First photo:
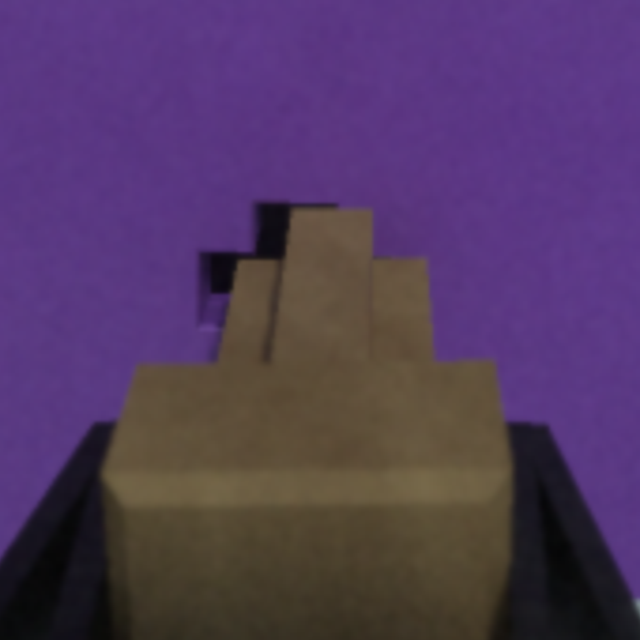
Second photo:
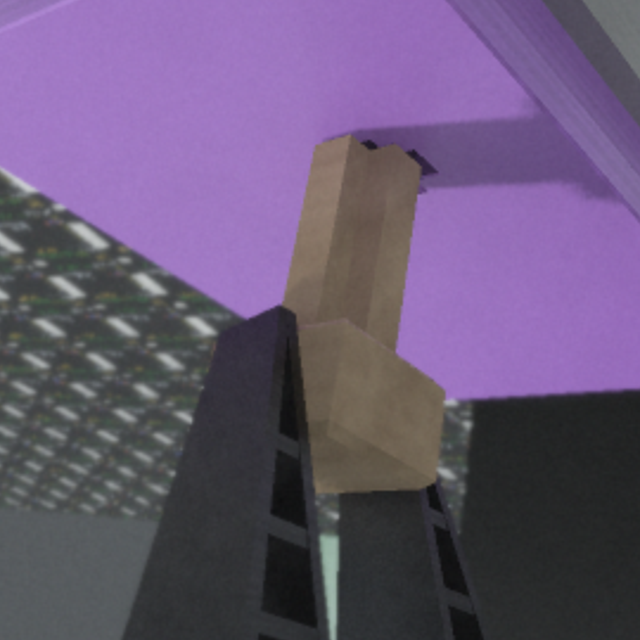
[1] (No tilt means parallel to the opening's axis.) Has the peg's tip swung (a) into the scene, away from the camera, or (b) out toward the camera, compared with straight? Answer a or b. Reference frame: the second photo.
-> a

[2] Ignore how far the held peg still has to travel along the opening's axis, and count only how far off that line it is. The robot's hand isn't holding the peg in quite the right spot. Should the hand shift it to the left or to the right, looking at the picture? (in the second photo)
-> It should shift it to the right.

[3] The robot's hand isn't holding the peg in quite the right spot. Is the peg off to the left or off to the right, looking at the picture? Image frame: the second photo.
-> It's off to the left.

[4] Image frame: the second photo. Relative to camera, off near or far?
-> Near

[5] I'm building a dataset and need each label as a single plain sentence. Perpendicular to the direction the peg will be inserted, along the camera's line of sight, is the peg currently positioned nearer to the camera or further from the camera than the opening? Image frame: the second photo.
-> It is positioned nearer to the camera.

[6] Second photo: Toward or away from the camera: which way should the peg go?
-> Away from the camera
